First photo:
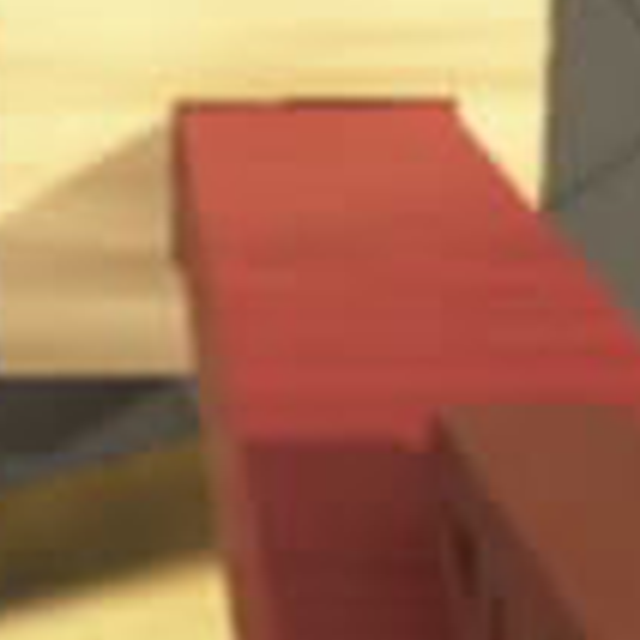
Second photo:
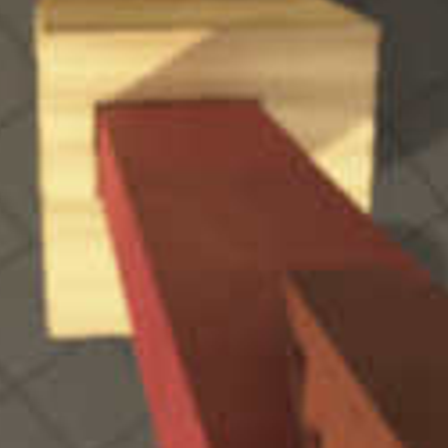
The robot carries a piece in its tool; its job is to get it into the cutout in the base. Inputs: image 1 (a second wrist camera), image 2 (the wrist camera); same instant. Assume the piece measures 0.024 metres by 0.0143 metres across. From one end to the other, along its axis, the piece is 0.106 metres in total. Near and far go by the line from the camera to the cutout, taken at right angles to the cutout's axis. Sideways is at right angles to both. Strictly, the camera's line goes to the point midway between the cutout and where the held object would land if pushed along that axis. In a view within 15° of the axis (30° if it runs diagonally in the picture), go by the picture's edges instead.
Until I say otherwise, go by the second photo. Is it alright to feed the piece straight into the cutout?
Yes. It's lined up and straight, so guide it straight in.
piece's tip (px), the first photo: (312, 182)
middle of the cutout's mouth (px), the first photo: (312, 182)
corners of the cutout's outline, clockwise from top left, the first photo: (170, 100), (457, 95), (452, 263), (171, 266)
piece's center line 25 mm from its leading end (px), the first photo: (350, 271)
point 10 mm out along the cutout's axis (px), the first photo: (326, 213)
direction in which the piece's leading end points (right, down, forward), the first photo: [0.05, -0.26, 0.96]
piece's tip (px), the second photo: (177, 149)
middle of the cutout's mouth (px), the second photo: (177, 148)
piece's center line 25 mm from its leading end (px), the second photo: (205, 200)
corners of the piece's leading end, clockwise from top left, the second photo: (97, 106), (257, 101), (255, 191), (99, 196)
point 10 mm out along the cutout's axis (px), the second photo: (187, 167)
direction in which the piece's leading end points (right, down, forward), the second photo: [-0.01, -0.24, 0.97]
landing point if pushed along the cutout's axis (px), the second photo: (177, 148)
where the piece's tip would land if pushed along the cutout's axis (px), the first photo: (312, 182)
